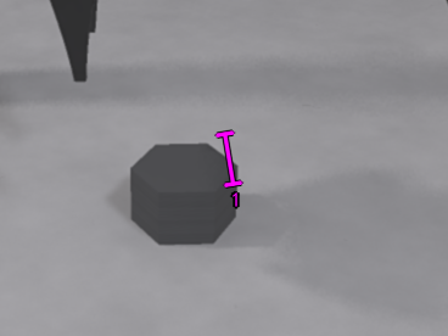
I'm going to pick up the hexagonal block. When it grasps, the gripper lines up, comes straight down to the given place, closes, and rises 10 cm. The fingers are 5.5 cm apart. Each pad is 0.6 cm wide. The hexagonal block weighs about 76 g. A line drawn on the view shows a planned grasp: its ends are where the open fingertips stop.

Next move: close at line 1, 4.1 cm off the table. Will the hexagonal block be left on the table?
Yes.
